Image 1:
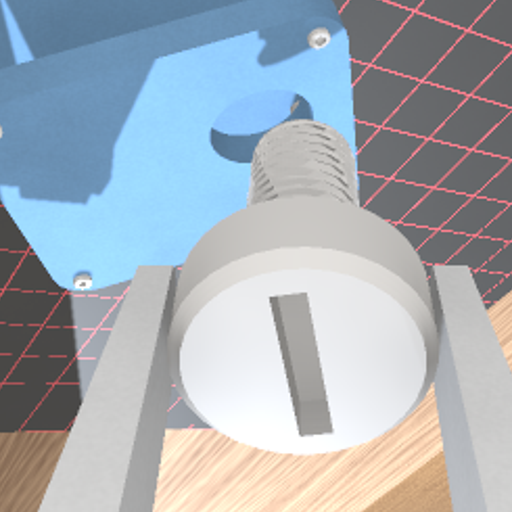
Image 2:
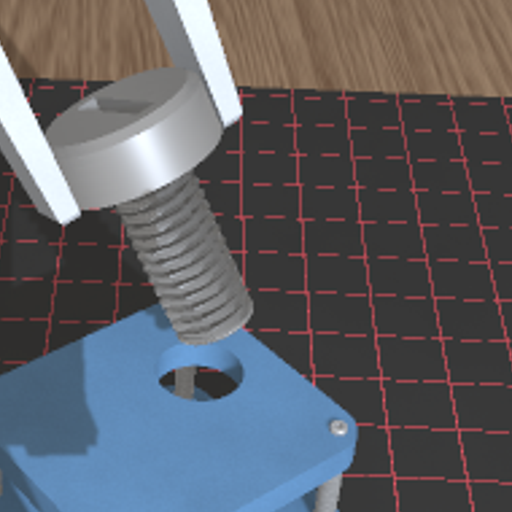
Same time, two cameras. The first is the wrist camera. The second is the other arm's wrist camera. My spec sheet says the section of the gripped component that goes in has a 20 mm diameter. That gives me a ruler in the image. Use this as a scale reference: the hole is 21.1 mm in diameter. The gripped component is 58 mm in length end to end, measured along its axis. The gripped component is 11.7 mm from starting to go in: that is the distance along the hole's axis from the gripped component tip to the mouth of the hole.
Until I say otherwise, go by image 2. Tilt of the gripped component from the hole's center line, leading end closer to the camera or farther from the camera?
Closer
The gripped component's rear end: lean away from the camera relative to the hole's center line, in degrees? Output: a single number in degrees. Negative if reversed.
10
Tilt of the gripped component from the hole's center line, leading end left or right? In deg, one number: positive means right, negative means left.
26
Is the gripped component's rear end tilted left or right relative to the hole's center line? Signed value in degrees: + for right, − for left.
-26
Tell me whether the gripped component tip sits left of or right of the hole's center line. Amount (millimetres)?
3 mm right
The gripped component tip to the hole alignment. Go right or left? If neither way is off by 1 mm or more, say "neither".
Left
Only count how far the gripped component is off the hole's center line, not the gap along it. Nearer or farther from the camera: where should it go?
nearer
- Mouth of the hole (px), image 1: (262, 128)
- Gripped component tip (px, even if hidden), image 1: (303, 163)
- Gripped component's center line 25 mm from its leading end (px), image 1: (303, 237)
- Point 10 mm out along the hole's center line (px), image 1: (275, 167)
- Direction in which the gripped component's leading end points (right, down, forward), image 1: [0.00, -0.57, 0.82]
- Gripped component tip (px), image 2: (216, 322)
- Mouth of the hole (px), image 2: (199, 370)
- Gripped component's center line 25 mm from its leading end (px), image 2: (174, 232)
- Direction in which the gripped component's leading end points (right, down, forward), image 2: [0.41, 0.81, 0.43]
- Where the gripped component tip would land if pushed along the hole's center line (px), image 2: (213, 360)
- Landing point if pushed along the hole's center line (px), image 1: (286, 117)
